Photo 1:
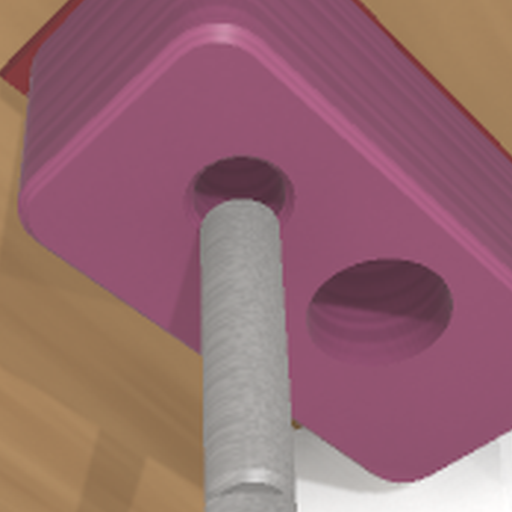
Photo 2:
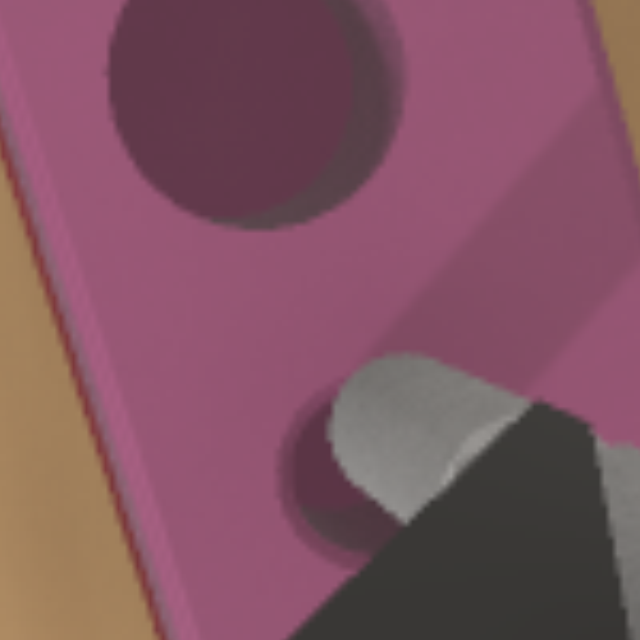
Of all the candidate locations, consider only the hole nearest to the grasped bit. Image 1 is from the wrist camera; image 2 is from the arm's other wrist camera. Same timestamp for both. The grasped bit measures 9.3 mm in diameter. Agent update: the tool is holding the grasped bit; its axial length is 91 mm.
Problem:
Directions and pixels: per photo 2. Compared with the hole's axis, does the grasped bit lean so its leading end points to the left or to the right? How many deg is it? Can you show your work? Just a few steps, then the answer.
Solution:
Leading end at (401, 426)
50 mm back along its center line: (579, 533)
If it were straight, that would be at (581, 540)
The difference has a component of 2.7 px to the left
At about 21.44 px/mm, that's 2.7 / 21.44 = 0.1 mm
Its tail end leans asin(0.1 / 50) = 0° that way
Answer: 0 degrees

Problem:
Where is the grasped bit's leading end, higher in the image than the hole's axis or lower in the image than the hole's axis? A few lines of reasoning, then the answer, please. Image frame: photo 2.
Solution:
Leading end at (401, 426), hole at (378, 472)
Gap along the axis ≈ 0.2 mm
Pushed straight in, it lands at (400, 426)
Its miss has a component of 46.2 px toward the top of the picture
Scale that way ≈ 15.74 px/mm
Offset = 46.2 / 15.74 = 2.9 mm
Answer: Higher

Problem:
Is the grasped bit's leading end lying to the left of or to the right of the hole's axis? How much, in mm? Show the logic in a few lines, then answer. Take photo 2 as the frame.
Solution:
Leading end at (401, 426), hole at (378, 472)
Gap along the axis ≈ 0.2 mm
Pushed straight in, it lands at (400, 426)
Its miss has a component of 22.8 px to the right
Scale that way ≈ 15.63 px/mm
Offset = 22.8 / 15.63 = 1.5 mm
Answer: 1.5 mm right
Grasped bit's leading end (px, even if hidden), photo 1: (239, 225)
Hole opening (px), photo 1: (239, 202)
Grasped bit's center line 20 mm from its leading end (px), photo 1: (244, 351)
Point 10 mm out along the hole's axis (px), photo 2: (404, 492)
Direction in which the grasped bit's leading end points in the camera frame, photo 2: [-0.16, -0.15, 0.98]
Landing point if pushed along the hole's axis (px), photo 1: (239, 224)
